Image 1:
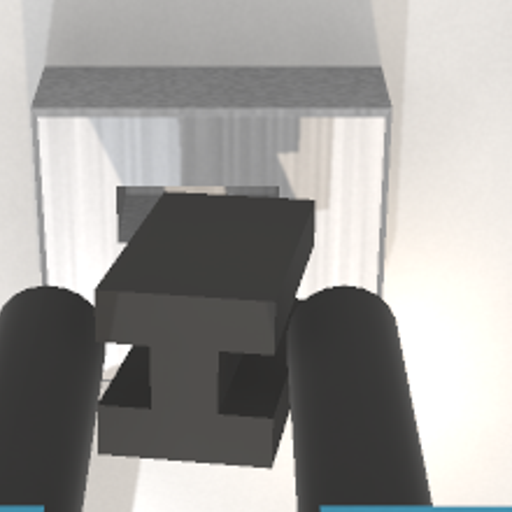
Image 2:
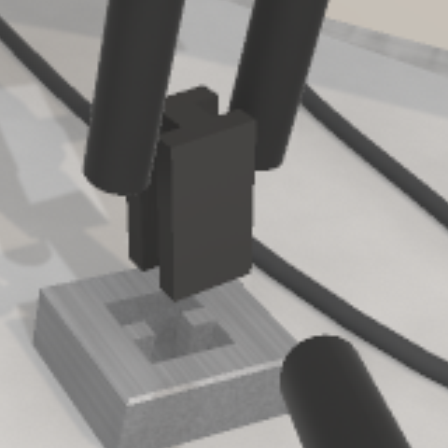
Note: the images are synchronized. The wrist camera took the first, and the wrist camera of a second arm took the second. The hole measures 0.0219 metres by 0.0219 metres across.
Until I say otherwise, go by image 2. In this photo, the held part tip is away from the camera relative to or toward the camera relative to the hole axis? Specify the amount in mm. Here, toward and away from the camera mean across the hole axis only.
6.9 mm away
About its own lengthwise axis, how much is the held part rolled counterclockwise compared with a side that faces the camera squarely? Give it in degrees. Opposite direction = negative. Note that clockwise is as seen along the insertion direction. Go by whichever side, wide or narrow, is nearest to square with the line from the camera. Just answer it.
31
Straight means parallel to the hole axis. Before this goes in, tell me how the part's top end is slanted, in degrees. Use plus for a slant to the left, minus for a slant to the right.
+11°
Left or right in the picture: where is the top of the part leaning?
Left
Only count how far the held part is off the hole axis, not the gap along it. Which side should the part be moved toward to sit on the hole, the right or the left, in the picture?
left
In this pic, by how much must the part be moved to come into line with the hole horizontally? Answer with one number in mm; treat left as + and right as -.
+1.5 mm
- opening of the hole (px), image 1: (198, 260)
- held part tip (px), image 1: (238, 267)
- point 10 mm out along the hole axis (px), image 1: (196, 293)
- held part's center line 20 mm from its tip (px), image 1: (211, 323)
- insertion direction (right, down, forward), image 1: [0.00, -0.47, 0.88]
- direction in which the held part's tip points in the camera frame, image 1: [0.16, -0.36, 0.92]
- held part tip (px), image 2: (189, 266)
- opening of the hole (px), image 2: (168, 323)
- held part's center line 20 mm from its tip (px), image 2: (188, 188)
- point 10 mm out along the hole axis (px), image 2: (177, 287)
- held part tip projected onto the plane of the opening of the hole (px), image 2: (179, 306)
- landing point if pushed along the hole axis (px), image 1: (238, 230)
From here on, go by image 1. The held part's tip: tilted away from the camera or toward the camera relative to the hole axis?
away
